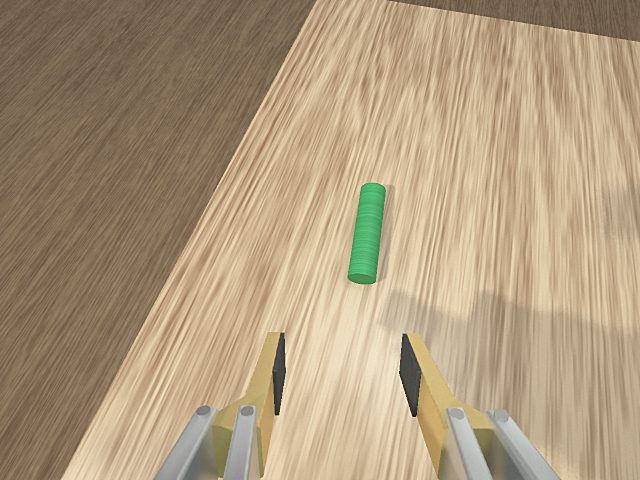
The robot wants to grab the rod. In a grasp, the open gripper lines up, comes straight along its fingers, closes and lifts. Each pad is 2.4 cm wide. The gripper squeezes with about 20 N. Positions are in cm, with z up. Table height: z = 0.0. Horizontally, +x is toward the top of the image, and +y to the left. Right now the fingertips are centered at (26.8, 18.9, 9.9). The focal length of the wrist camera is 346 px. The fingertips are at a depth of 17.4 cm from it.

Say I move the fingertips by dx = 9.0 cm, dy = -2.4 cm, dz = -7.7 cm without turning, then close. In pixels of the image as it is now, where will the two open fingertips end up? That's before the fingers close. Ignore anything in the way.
(327, 253) and (398, 254)

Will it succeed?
Yes.
